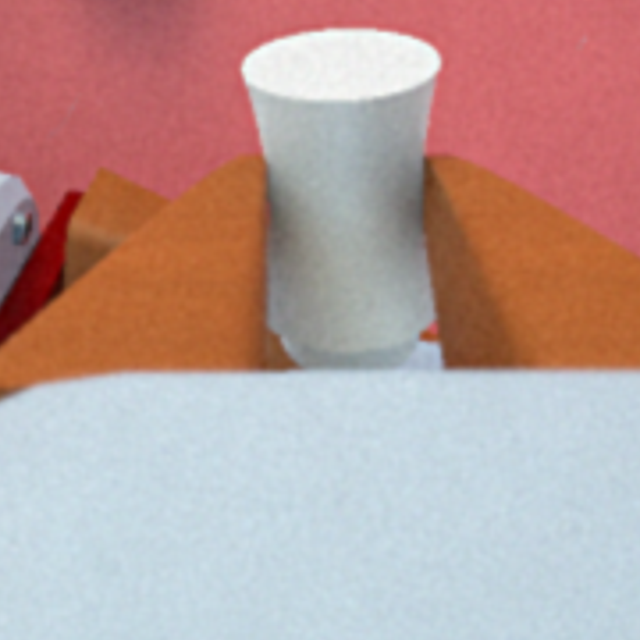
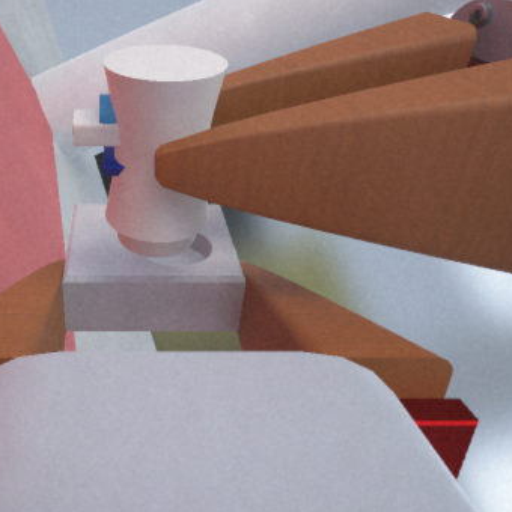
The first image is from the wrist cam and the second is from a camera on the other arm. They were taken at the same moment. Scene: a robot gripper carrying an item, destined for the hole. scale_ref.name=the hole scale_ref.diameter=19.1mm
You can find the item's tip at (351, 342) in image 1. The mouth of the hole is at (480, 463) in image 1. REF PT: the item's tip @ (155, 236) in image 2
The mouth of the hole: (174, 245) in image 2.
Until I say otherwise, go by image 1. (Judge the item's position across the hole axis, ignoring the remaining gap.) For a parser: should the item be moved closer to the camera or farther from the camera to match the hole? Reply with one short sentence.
It should be moved closer to the camera.
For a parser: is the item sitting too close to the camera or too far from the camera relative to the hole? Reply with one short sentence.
It is too far from the camera.
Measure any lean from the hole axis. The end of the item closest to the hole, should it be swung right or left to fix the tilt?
It should be swung left.
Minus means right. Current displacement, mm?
17 mm
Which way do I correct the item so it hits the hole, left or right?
right
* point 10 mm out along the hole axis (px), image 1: (486, 395)
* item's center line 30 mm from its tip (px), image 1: (342, 118)
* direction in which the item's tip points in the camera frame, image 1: [0.05, 0.90, 0.43]
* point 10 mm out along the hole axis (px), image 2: (176, 210)
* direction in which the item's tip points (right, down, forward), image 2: [-0.01, 0.80, 0.60]
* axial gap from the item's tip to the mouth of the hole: 0.012 m
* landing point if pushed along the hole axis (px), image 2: (153, 283)
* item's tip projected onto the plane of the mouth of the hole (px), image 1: (349, 424)
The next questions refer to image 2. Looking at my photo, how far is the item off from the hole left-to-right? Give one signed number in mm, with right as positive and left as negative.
-4 mm
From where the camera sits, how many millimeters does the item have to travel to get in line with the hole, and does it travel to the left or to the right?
4 mm, to the right
